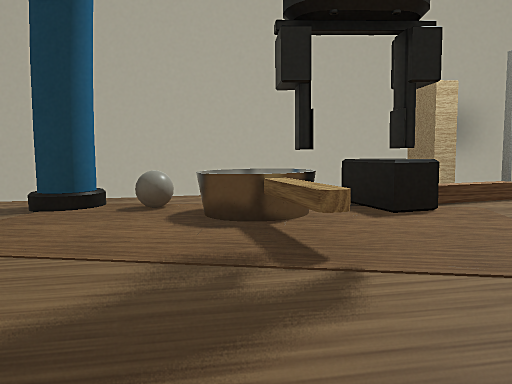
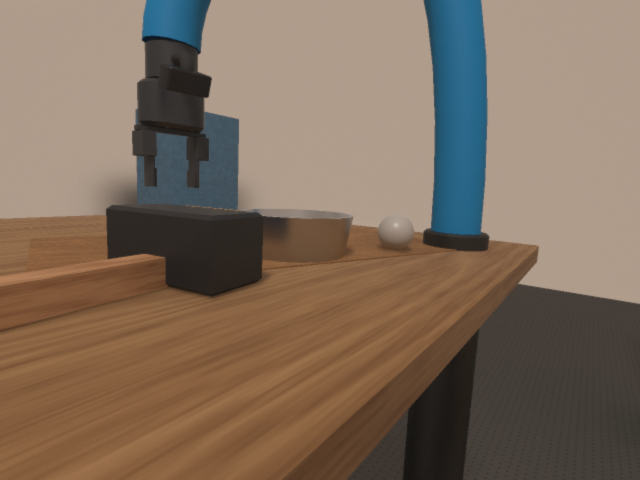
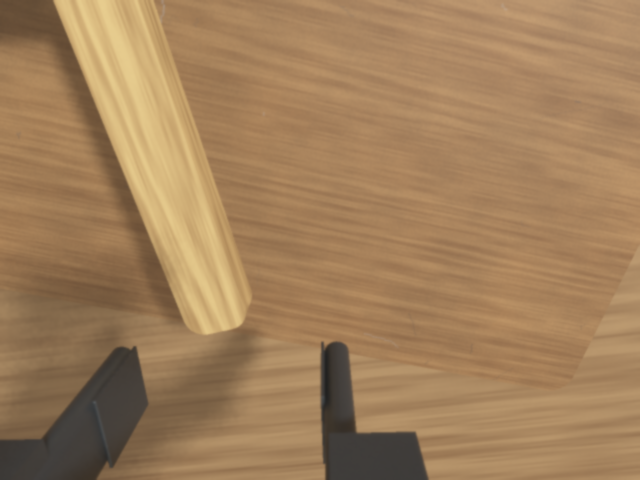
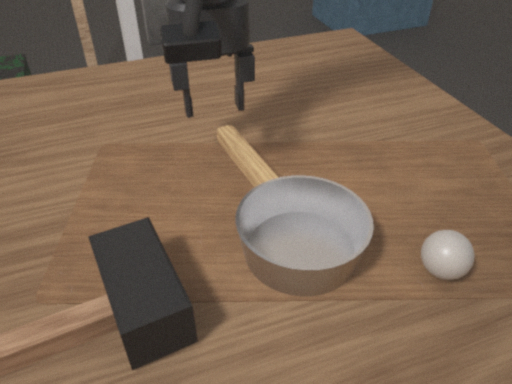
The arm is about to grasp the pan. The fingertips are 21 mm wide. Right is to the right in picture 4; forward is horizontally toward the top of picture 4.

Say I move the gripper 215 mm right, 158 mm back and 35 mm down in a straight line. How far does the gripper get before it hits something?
About 160 mm
